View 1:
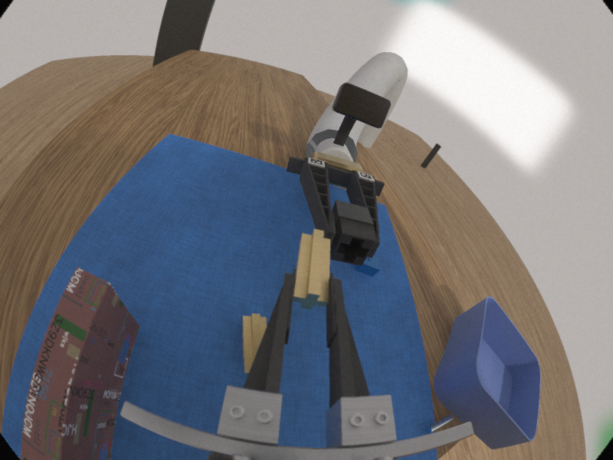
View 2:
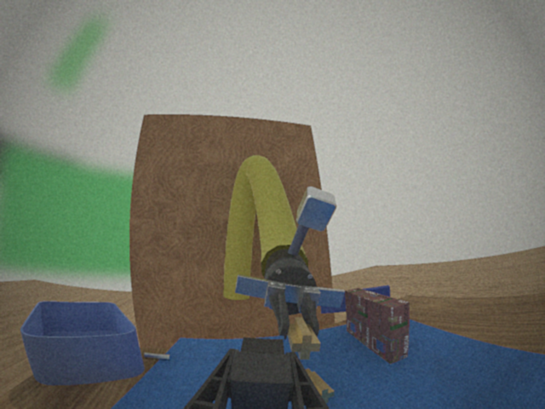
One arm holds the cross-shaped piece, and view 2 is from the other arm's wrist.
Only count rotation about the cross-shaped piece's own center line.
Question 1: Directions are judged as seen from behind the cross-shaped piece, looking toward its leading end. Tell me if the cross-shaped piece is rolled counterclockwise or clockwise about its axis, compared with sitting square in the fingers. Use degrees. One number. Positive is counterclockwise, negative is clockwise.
-6
